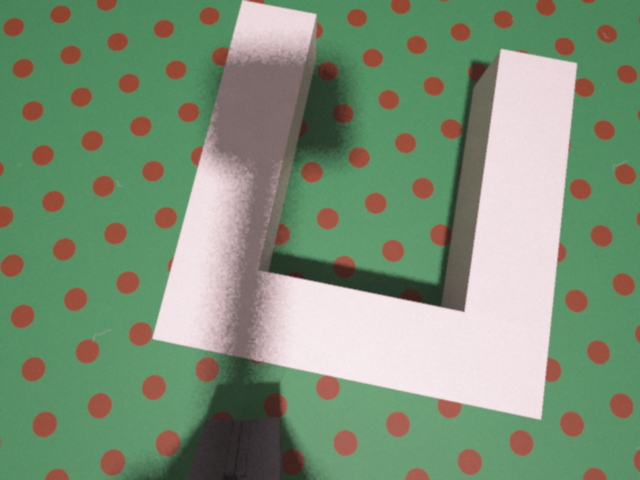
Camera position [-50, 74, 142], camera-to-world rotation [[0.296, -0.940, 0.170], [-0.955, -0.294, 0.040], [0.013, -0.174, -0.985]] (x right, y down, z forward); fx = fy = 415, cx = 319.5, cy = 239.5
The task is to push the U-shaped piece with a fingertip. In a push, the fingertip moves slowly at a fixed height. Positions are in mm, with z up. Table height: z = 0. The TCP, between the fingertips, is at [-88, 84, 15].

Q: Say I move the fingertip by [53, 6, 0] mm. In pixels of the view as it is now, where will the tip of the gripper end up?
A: [282, 249]

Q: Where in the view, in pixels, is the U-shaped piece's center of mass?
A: [368, 229]

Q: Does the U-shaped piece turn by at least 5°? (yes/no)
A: yes
